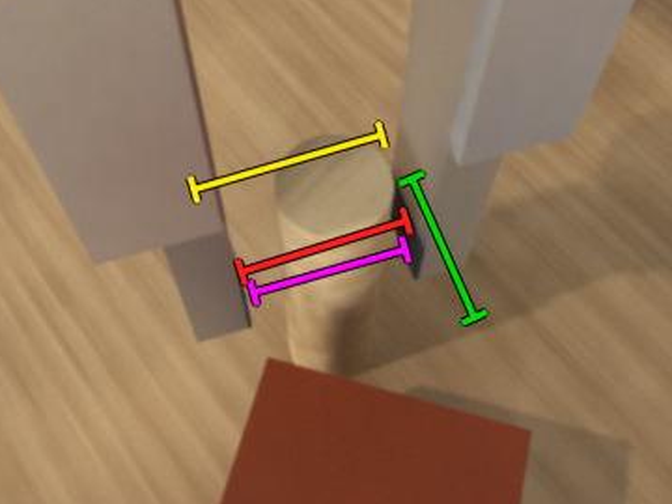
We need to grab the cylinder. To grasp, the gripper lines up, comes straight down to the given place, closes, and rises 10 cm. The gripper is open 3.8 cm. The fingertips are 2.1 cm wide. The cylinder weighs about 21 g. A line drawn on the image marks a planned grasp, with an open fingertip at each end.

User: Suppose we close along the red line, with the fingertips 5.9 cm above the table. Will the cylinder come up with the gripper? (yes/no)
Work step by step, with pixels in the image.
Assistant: Open fingertips: [241, 272] and [406, 220]
Way in: clear.
The fingers overlap it by 2.8 cm from their tips.
Width at the pads: 2.2 cm
Once gripped, the pads press on it head-on.
Weight: about 21 g
Center of mass: [331, 277], 0.2 cm horizontally from the middle of where it's gripped
The pads can hold that.
Answer: yes
